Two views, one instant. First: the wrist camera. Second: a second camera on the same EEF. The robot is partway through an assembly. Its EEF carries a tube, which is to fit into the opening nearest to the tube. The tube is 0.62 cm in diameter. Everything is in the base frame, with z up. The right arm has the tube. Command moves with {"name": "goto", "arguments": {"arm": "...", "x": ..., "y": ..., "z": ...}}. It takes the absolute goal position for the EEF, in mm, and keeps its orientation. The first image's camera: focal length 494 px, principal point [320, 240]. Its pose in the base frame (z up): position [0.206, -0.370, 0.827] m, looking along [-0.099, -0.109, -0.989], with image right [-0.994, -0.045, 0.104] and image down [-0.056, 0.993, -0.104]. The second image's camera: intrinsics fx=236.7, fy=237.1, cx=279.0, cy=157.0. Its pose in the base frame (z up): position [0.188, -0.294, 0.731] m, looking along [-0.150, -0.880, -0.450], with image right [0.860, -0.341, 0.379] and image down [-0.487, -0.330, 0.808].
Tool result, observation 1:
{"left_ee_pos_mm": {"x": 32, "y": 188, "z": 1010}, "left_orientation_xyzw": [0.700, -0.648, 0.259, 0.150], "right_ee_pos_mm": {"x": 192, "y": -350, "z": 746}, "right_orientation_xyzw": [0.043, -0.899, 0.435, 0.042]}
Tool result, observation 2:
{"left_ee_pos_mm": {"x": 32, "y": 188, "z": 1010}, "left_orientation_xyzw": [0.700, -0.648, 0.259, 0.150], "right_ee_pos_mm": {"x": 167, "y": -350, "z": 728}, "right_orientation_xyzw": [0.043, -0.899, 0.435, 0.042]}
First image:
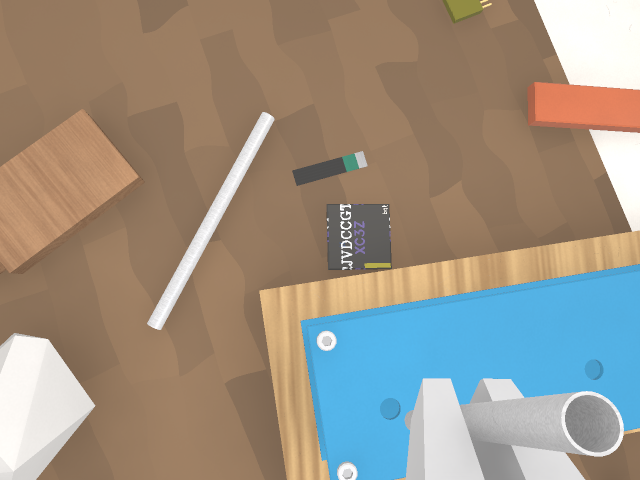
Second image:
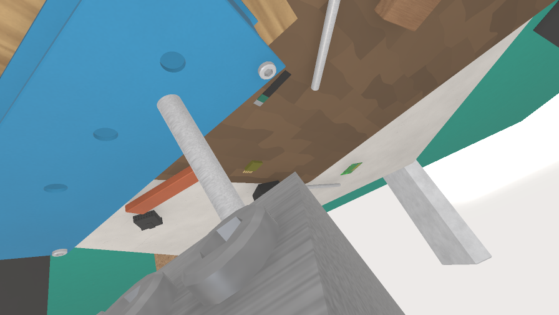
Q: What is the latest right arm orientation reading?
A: [0.043, -0.899, 0.435, 0.042]
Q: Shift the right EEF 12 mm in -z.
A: {"name": "goto", "arguments": {"arm": "right", "x": 167, "y": -350, "z": 716}}
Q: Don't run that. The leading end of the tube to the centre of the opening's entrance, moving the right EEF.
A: {"name": "goto", "arguments": {"arm": "right", "x": 171, "y": -350, "z": 714}}
